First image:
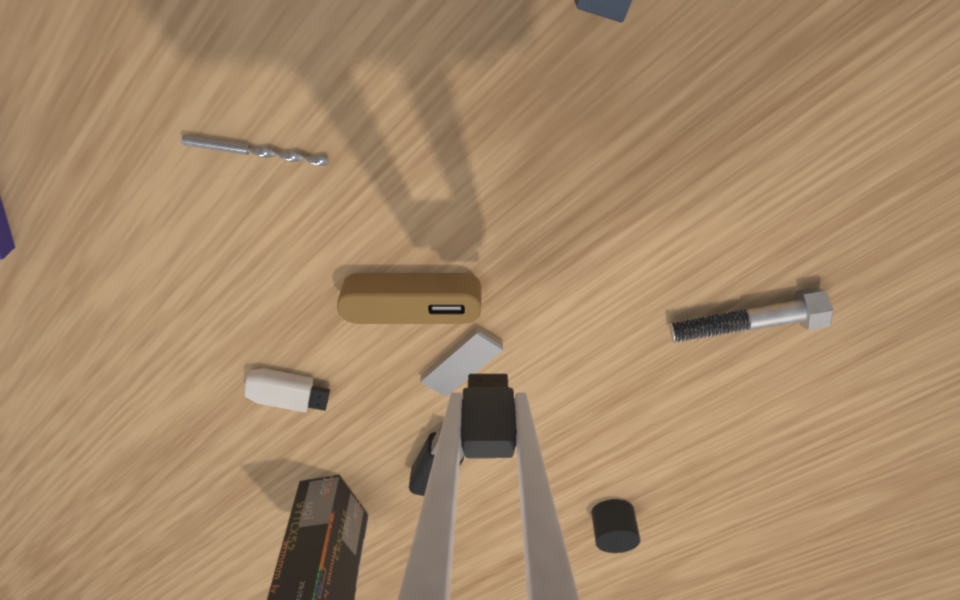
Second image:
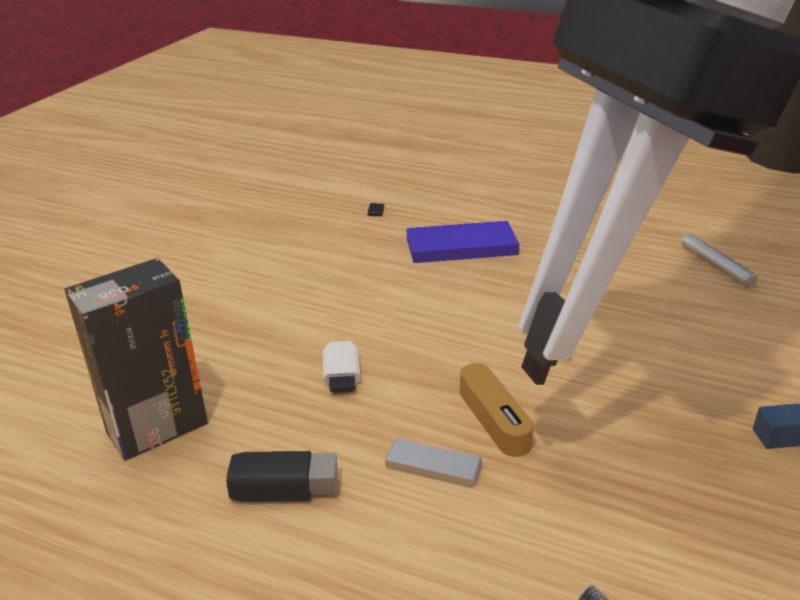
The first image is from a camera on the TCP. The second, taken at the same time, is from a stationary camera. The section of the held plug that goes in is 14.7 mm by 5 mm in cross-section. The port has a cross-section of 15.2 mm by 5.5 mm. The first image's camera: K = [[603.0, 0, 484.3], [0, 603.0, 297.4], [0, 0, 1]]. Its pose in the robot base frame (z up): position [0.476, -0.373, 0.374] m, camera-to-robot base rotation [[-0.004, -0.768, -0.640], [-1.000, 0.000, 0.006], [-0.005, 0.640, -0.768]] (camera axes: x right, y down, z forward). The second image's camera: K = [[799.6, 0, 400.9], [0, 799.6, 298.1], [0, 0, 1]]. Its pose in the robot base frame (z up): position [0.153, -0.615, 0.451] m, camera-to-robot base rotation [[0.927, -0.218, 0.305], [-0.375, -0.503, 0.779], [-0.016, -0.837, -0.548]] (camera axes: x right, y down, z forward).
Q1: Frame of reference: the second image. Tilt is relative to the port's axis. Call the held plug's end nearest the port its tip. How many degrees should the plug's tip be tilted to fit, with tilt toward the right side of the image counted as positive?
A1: 12.1°

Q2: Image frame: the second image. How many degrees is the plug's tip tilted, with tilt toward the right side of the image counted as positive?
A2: -12.1°

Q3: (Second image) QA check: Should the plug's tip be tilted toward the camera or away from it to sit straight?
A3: The tip should be tilted 7.2° away from the camera.

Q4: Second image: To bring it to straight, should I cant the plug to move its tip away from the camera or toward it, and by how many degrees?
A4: Tip away from the camera, 7.2°

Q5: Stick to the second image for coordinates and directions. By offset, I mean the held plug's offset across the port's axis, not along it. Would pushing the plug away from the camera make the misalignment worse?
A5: No

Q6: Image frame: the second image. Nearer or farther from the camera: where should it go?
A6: farther

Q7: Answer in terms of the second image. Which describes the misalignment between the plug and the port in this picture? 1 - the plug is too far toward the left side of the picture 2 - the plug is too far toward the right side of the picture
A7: 2
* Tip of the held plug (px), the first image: [487, 378]
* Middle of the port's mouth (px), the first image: [446, 309]
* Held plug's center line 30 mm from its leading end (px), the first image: [488, 430]
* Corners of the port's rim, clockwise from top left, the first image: [427, 304], [464, 304], [465, 314], [428, 314]
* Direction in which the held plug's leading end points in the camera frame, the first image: [0.00, -0.43, 0.90]
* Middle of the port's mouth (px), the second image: [510, 414]
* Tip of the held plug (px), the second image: [532, 375]
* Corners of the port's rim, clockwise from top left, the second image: [498, 407], [508, 404], [523, 423], [513, 426]
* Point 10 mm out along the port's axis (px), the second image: [512, 399]
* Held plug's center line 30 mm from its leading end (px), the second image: [552, 319]
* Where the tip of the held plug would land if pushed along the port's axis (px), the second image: [526, 437]
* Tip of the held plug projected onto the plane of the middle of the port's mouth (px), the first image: [488, 311]
